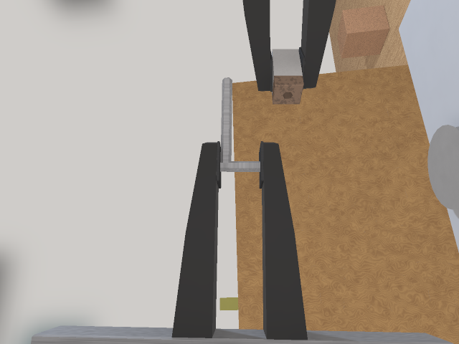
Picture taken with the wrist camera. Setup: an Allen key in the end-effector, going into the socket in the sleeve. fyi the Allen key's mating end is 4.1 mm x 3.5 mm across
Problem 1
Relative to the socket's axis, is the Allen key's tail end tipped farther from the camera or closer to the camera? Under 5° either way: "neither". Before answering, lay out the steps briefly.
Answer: Leading end at [227, 79]
30 mm back along its center line: [226, 150]
If it were straight, that would be at [224, 137]
The difference has a component of 17.1 px farther from the camera
At about 1.76 px/mm, that's 17.1 / 1.76 = 9.7 mm
Its tail end leans asin(9.7 / 30) = 19° that way, so its leading end points closer to the camera
Final answer: Farther
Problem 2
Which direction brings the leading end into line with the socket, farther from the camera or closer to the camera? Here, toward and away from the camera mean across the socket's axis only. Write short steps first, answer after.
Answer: Leading end at [227, 79], socket at [287, 95]
Gap along the axis ≈ 2.3 mm
Pushed straight in, it lands at [227, 75]
Its miss has a component of 23.0 px closer to the camera
Scale that way ≈ 1.86 px/mm
Offset = 23.0 / 1.86 = 12.4 mm
Final answer: Farther
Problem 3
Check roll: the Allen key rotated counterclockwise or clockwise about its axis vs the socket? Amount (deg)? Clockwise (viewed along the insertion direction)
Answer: Unclear from this view: somewhere between 24° clockwise and 9° counterclockwise. I'd look again from closer, or from another side.
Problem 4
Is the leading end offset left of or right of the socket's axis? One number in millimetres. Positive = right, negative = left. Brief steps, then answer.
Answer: Leading end at [227, 79], socket at [287, 95]
Gap along the axis ≈ 2.3 mm
Pushed straight in, it lands at [227, 75]
Its miss has a component of 59.6 px left
Scale that way ≈ 2.42 px/mm
Offset = 59.6 / 2.42 = 24.6 mm
Final answer: -24.6
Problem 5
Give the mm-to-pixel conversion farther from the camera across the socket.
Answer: 1.8
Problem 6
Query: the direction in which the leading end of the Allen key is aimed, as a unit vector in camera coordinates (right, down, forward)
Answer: [0.01, -0.96, 0.26]
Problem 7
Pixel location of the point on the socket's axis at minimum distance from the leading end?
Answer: [288, 99]
